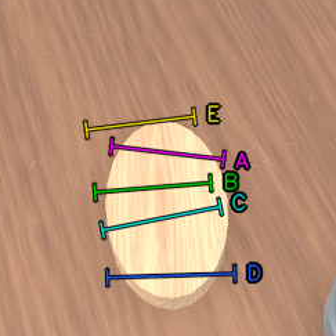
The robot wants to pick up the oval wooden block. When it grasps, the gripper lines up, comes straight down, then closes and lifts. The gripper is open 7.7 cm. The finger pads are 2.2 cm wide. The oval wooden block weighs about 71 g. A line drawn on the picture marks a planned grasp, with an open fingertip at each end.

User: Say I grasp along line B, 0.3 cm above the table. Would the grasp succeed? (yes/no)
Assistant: no
